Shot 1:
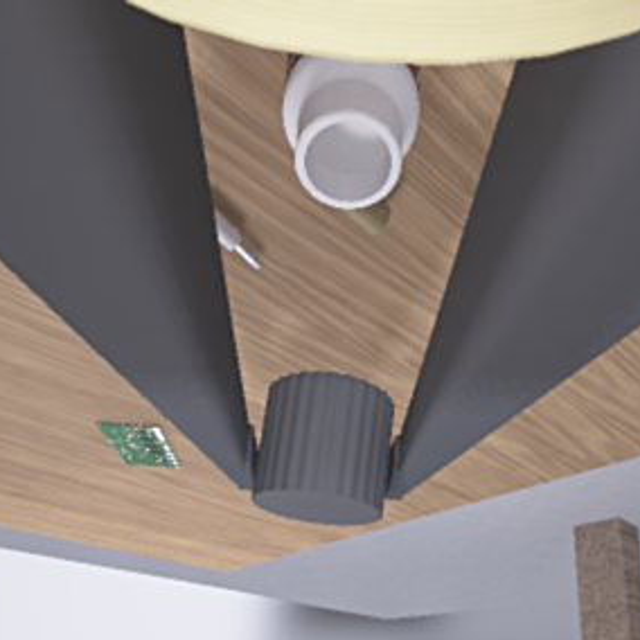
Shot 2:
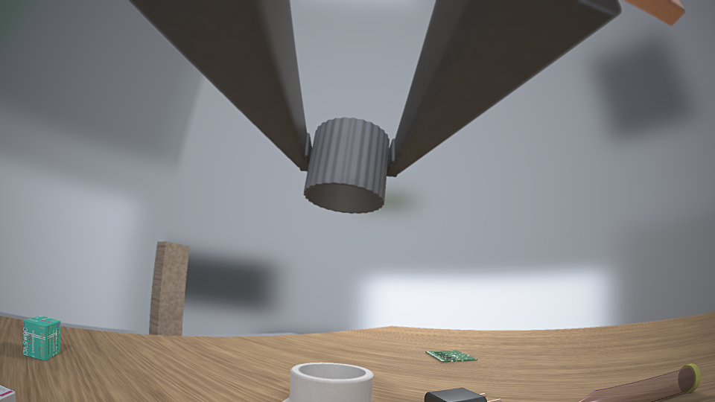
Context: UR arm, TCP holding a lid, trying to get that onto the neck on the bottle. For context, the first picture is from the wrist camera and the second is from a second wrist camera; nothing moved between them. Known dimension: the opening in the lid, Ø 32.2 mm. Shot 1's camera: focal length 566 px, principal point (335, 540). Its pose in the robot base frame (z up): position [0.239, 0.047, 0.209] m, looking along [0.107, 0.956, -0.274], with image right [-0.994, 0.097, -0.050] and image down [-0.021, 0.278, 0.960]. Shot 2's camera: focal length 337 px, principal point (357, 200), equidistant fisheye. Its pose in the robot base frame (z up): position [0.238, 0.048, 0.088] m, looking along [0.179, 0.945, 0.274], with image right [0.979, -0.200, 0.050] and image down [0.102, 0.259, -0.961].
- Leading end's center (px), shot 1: (331, 402)
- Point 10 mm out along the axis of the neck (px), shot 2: (333, 345)
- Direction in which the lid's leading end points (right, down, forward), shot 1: [0.12, -0.97, 0.19]
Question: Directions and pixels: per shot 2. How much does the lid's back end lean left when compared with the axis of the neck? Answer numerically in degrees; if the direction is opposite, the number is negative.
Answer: -4
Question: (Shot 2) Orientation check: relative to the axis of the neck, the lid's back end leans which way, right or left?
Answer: Right
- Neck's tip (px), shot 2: (332, 370)
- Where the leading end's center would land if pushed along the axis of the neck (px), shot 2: (334, 364)
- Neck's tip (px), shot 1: (348, 165)
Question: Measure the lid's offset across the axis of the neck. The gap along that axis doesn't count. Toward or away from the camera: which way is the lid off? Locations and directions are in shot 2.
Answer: Away from the camera
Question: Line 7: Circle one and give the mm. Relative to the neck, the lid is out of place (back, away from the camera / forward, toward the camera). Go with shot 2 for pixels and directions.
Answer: Back, away from the camera, 12 mm
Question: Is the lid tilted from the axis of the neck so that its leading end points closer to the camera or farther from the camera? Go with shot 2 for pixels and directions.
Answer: Closer
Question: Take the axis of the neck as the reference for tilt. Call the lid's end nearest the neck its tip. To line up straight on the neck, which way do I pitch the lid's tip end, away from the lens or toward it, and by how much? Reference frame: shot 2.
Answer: Away from the lens, 5°
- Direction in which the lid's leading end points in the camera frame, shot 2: [-0.11, 0.93, -0.36]
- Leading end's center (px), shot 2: (343, 199)
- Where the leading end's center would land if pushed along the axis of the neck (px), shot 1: (343, 200)
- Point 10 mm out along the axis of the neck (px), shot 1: (346, 191)
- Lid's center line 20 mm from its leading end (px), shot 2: (349, 159)
